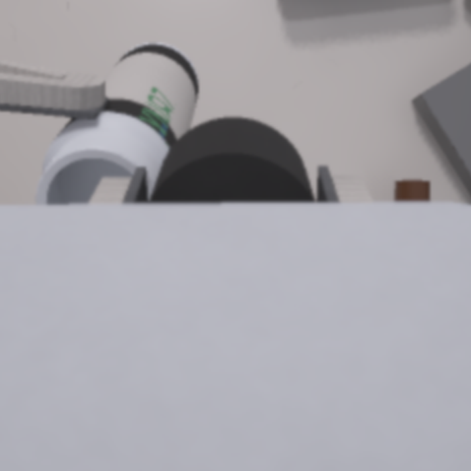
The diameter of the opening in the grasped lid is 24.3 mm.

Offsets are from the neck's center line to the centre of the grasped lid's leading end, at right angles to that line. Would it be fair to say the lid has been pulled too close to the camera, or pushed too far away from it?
pulled
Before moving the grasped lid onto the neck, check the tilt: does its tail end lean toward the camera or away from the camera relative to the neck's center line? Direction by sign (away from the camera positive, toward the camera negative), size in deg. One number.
-2
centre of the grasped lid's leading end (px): [233, 190]
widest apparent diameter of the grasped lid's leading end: 151 px
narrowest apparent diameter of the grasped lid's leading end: 142 px
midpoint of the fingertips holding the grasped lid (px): [232, 201]
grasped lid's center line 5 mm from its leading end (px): [232, 199]
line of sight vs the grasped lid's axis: 19 degrees
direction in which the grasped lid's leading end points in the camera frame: [0.00, -0.34, 0.94]
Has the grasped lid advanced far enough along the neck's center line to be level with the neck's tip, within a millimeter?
no
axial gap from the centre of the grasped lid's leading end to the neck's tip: 0.39 cm
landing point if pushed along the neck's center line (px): [233, 182]
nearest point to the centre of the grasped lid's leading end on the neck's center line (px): [92, 213]
